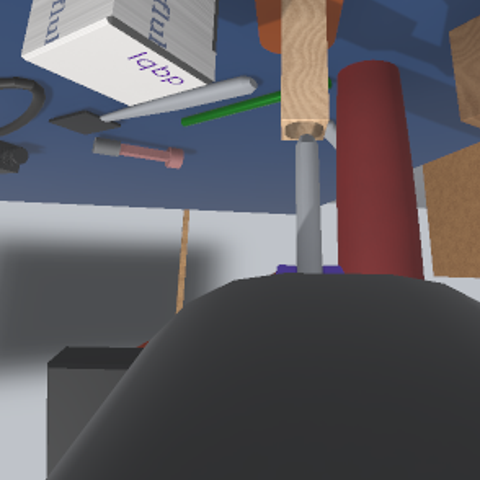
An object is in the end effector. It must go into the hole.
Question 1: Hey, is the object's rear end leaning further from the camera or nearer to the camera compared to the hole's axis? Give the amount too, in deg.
Nearer, 4.4 degrees
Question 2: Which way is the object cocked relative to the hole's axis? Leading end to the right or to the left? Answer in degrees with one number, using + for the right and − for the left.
-0.5
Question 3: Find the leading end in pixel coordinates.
(306, 138)
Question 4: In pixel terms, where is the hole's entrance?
(303, 131)
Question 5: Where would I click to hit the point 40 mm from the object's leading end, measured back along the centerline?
(308, 252)
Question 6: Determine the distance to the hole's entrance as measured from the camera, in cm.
13.9 cm
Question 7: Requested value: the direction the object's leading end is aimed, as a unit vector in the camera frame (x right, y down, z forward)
[0.01, -0.93, 0.36]
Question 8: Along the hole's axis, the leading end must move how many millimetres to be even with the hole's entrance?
2.2 mm
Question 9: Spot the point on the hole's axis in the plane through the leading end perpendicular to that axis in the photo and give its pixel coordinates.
(303, 137)
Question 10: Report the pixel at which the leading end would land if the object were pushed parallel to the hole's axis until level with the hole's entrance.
(306, 132)
